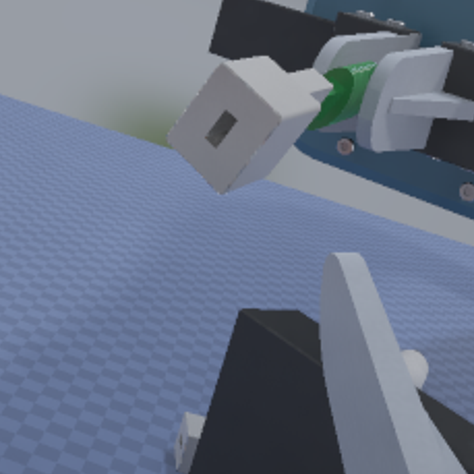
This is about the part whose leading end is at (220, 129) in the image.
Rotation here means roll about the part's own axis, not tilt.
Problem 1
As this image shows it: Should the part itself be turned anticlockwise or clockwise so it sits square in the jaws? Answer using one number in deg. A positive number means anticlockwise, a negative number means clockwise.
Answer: 24
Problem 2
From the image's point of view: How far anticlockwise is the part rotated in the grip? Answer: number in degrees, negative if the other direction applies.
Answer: -24
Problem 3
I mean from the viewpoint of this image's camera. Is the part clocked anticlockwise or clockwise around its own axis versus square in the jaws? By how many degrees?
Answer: 24° clockwise
